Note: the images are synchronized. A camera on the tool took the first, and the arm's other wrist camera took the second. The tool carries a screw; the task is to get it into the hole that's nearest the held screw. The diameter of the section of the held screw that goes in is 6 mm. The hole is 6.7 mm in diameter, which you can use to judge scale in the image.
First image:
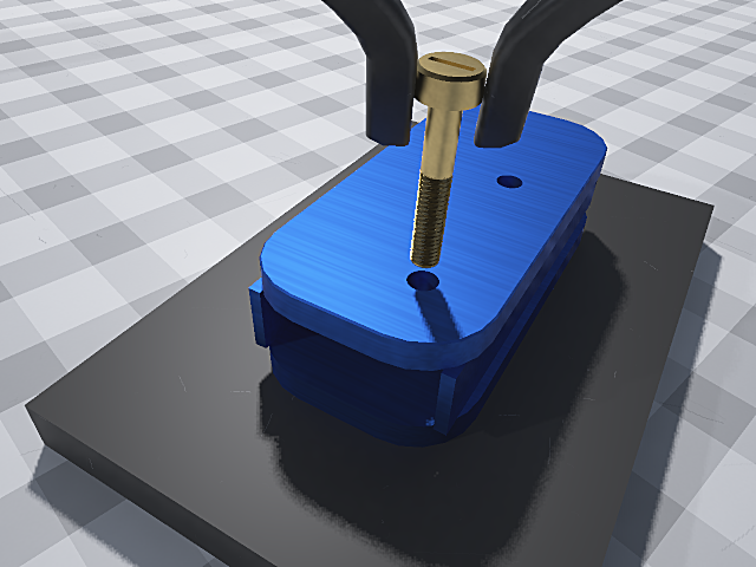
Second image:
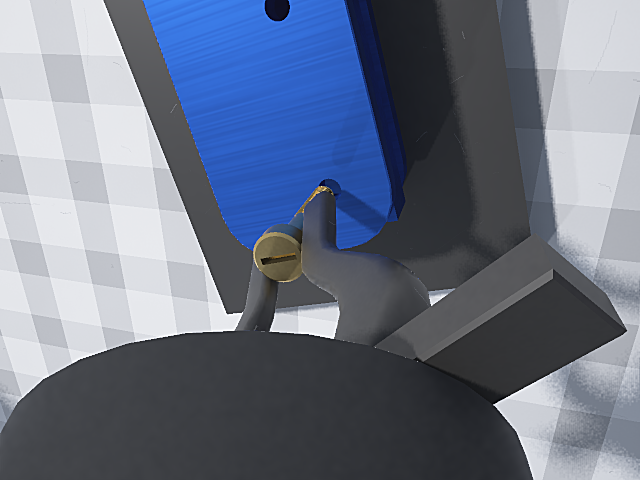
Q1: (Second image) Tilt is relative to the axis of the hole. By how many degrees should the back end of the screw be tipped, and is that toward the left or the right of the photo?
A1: 2°, toward the left.
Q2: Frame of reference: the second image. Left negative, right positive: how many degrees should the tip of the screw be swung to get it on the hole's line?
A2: 2°
